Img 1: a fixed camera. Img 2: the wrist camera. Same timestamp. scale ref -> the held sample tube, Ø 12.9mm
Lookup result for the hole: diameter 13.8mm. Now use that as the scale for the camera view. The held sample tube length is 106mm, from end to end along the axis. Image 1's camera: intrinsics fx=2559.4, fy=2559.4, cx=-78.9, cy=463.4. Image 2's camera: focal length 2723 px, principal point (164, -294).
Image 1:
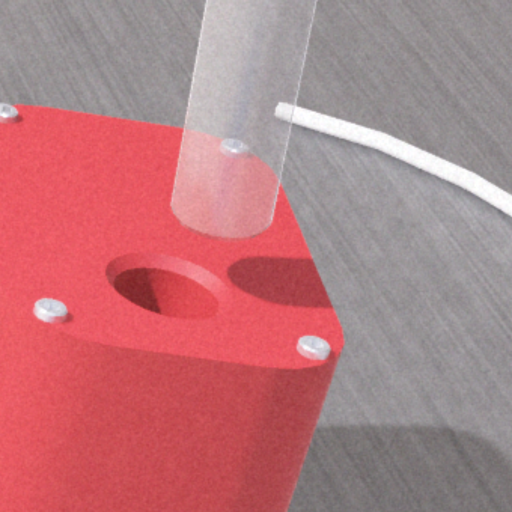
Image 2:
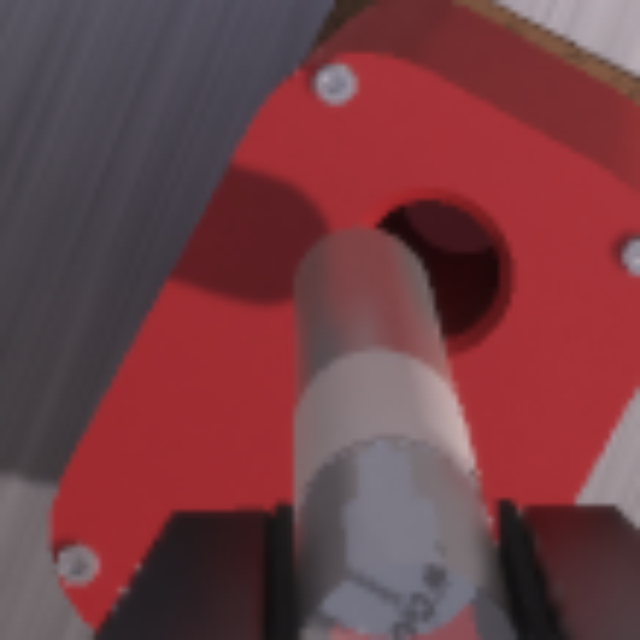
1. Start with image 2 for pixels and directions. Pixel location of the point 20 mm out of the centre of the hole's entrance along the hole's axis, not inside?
(410, 316)

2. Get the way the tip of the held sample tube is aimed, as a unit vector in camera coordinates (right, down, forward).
[0.05, 0.01, 1.00]

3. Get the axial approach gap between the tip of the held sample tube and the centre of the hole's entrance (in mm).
9 mm

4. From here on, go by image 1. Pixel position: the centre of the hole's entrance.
(169, 285)

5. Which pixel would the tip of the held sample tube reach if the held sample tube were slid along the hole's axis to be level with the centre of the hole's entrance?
(201, 279)

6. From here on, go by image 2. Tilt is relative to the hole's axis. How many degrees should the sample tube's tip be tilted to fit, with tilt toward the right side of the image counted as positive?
8°

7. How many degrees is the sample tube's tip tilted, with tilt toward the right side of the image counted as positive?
-8°

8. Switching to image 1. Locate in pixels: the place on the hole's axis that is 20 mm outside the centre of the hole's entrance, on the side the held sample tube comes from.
(210, 145)

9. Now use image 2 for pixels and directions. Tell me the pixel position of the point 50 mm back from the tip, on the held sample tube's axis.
(377, 427)

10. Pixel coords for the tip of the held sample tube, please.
(360, 293)

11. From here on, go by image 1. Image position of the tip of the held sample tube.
(220, 217)

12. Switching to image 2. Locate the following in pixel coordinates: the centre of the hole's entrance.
(428, 273)

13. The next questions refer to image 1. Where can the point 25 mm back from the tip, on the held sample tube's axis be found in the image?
(253, 40)

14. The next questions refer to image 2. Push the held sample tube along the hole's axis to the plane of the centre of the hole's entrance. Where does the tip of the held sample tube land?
(370, 274)

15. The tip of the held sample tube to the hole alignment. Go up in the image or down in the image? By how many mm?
0 mm

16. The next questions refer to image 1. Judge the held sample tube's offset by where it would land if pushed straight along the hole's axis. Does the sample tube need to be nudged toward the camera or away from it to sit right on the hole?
Toward it

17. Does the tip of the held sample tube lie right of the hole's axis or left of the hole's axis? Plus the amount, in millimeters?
right, 4 mm

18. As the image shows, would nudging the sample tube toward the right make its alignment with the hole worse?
Yes
